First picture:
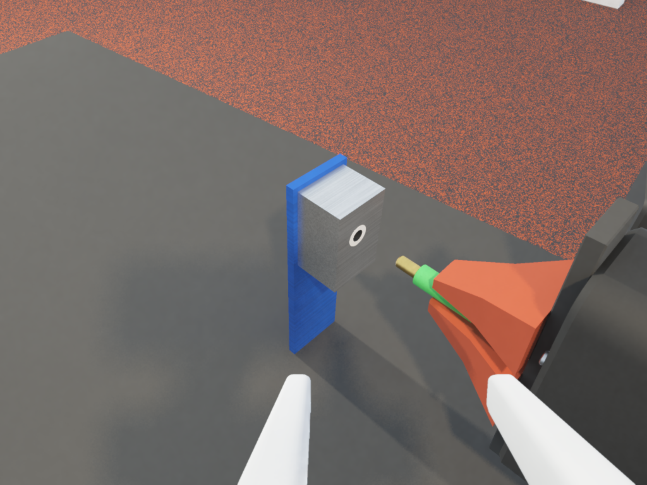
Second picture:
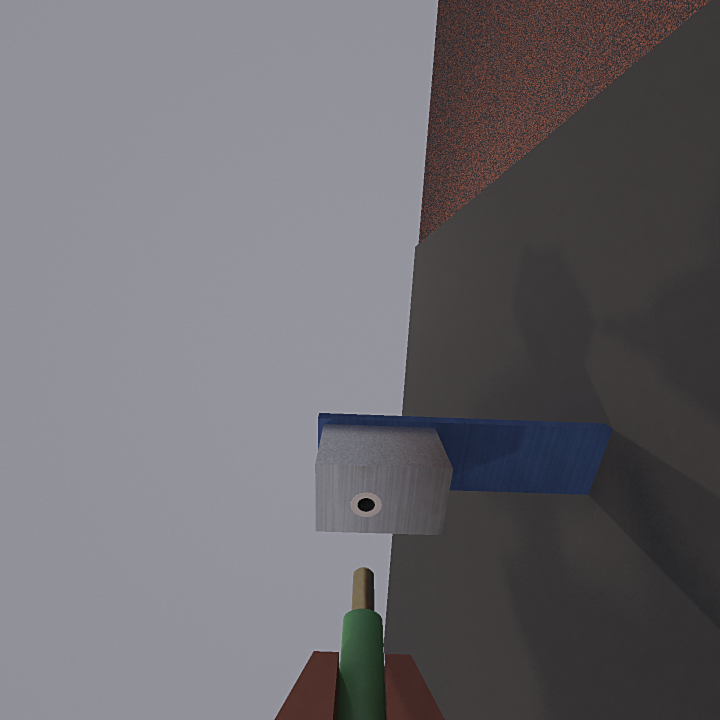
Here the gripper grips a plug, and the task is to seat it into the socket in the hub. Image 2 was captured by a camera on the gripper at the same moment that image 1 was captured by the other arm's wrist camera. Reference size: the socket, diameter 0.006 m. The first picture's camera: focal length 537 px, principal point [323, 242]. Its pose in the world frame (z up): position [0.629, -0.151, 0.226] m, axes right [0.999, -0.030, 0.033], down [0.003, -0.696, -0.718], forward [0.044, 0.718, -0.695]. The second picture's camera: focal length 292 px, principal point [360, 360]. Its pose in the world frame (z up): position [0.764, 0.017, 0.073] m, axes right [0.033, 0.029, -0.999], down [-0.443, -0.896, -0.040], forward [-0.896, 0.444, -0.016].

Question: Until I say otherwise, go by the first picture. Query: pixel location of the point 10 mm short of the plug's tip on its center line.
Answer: [418, 273]
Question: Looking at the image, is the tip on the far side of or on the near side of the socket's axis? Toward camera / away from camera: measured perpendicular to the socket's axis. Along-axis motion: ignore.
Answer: Near side
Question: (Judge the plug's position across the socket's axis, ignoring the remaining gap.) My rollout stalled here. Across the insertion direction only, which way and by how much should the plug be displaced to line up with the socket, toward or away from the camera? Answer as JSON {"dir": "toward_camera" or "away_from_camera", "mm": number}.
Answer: {"dir": "away_from_camera", "mm": 0.9}
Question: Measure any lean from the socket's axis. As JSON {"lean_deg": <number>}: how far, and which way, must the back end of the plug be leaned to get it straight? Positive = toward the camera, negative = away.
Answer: {"lean_deg": -2}
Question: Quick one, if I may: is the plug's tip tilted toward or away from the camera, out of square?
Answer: Away
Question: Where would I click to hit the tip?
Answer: [398, 260]
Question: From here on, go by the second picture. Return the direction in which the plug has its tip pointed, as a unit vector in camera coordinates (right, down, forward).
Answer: [0.03, -0.36, 0.93]
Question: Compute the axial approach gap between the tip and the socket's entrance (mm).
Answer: 22.3
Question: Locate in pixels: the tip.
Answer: [363, 571]
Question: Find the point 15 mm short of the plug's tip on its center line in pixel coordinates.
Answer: [362, 642]
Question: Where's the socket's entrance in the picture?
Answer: [366, 504]
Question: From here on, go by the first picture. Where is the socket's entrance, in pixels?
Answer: [357, 235]
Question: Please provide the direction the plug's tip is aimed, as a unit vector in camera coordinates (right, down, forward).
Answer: [-0.70, -0.49, 0.52]
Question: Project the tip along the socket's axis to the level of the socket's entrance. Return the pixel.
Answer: [357, 233]
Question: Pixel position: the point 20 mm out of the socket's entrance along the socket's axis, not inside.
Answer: [394, 259]
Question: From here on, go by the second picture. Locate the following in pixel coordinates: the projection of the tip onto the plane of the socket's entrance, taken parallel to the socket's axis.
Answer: [362, 504]
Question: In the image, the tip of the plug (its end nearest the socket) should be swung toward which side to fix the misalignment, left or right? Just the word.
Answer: left
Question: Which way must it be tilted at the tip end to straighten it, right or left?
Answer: left
